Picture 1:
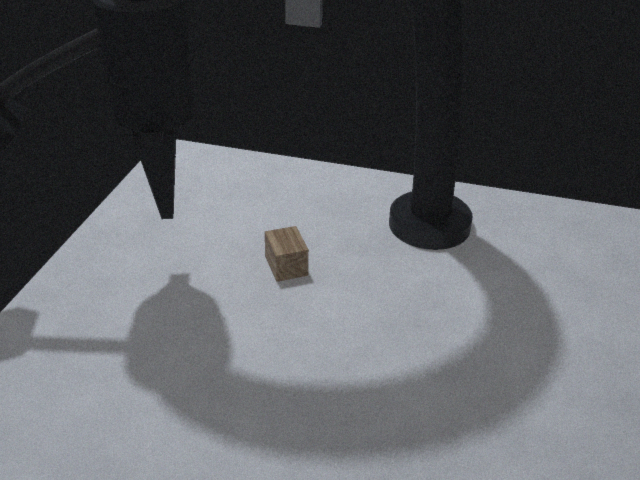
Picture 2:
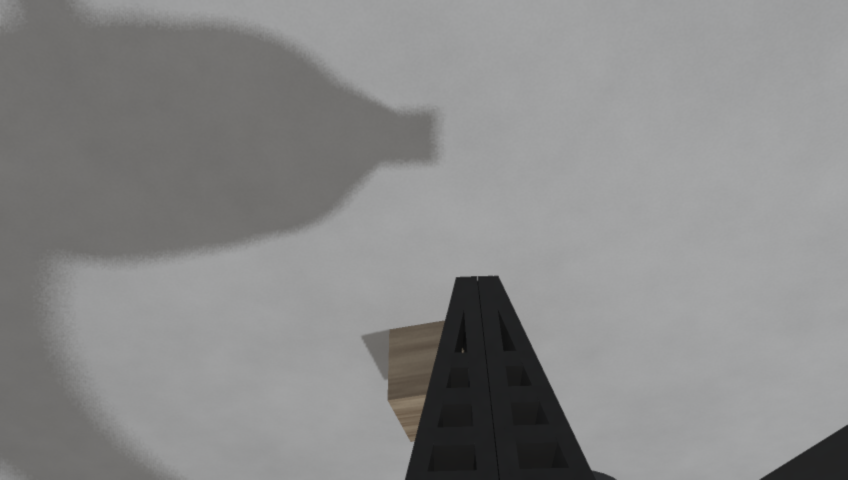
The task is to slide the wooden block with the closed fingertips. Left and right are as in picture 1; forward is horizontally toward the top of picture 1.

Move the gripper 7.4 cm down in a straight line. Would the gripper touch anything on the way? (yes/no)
yes
